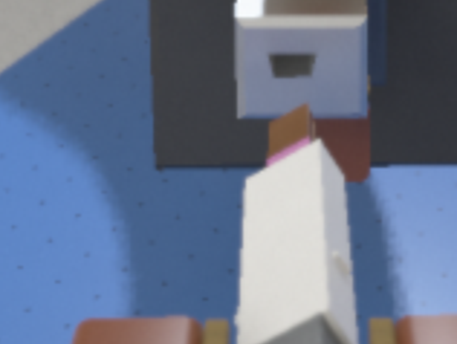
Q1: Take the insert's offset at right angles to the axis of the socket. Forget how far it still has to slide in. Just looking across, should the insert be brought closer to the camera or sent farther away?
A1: closer
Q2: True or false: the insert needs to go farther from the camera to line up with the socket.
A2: False
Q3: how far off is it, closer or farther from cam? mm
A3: farther, 2.1 mm
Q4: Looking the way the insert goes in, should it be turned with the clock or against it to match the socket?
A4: With it
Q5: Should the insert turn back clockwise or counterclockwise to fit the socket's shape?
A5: clockwise
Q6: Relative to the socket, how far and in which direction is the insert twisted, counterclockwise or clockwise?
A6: It's twisted 30.4° counterclockwise.
